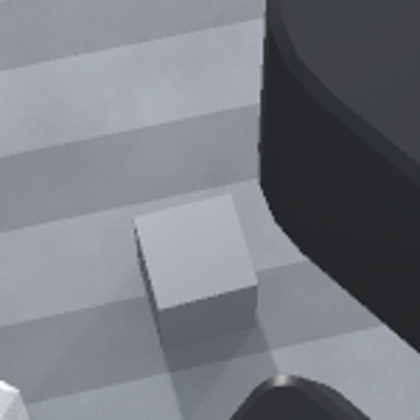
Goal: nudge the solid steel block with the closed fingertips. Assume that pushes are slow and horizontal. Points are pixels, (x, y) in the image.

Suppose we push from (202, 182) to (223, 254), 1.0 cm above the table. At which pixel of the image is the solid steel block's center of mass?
(195, 273)

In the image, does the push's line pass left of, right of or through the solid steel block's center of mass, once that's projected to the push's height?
Right of it

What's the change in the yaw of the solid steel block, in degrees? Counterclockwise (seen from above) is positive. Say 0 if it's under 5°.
-35
